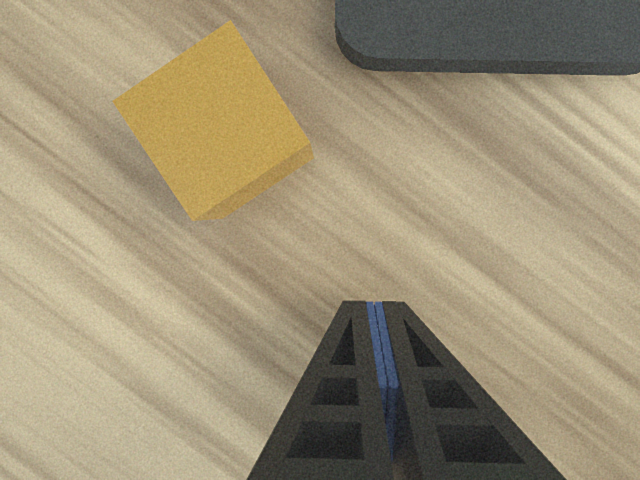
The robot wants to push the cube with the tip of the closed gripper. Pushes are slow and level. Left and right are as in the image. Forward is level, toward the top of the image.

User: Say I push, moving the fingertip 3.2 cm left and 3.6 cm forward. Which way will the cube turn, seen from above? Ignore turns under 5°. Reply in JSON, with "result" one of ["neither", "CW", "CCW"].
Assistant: {"result": "CW"}

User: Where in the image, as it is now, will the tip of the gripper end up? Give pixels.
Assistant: (218, 164)

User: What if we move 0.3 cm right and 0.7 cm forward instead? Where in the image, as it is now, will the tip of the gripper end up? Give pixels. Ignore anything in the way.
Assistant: (386, 302)

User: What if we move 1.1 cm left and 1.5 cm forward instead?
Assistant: (318, 266)
